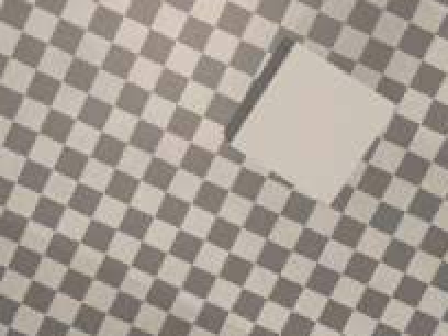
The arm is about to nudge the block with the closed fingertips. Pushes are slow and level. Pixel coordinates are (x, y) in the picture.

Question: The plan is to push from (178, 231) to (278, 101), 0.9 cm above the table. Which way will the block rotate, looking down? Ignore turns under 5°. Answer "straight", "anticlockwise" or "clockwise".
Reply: clockwise
